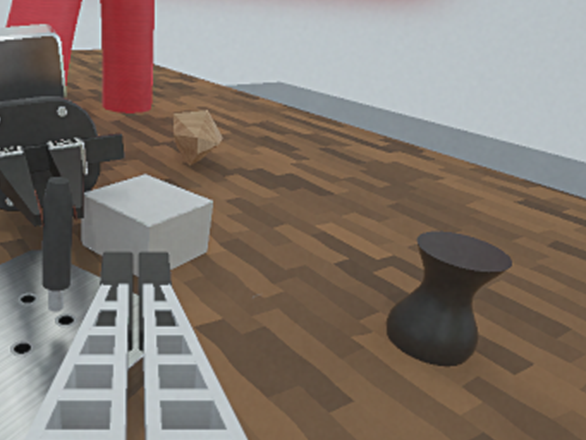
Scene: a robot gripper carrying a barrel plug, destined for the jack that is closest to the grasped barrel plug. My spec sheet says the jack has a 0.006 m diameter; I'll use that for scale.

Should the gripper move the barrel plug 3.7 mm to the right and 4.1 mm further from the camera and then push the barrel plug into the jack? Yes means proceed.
No. Swing the barrel plug's tail end 3 degrees to the left, pivoting on its bottom. Then make that move, and guide it straight in.
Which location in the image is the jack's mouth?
x=66, y=320
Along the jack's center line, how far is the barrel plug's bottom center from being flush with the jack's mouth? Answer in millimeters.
8.4 mm
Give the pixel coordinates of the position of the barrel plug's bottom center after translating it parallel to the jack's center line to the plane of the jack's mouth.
x=56, y=327
